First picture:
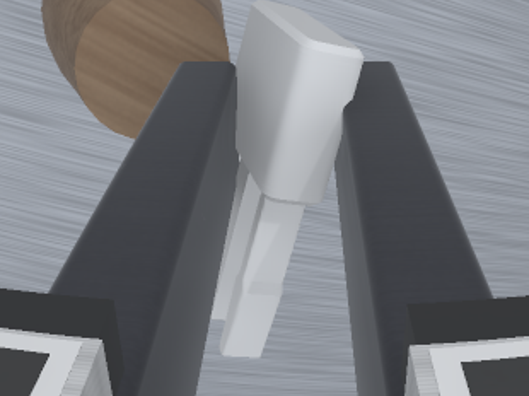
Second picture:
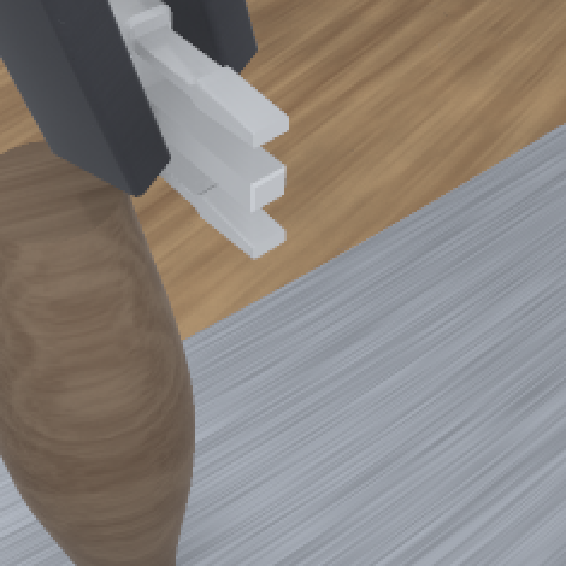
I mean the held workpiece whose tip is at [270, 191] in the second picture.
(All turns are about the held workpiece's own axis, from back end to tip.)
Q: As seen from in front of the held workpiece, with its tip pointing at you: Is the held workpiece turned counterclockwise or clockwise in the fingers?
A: Clockwise
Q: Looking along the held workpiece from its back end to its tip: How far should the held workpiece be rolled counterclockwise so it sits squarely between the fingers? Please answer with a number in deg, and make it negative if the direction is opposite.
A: -18
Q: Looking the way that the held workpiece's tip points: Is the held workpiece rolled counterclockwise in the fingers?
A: Yes
